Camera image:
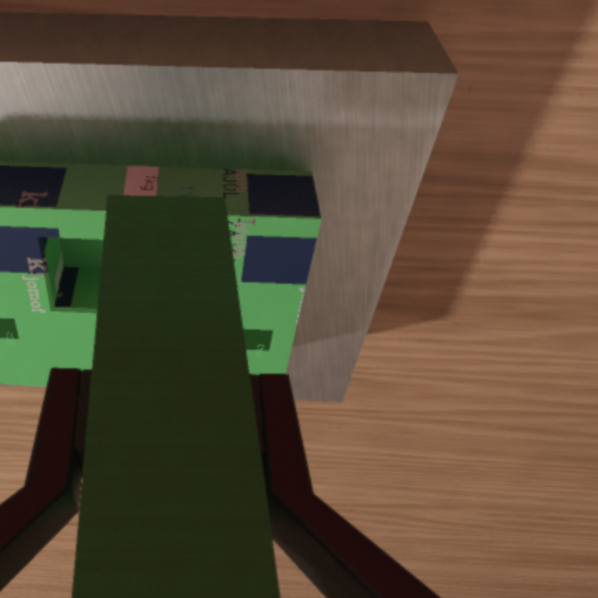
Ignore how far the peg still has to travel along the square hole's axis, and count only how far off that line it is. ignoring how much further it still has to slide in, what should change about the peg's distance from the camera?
make it farther
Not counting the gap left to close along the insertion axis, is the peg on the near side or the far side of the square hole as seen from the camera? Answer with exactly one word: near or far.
near
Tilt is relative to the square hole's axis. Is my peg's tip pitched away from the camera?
Yes.
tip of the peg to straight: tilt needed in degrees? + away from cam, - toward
-2.0°
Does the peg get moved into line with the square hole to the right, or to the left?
left
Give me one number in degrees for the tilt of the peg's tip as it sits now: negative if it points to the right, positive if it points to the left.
+3.4°
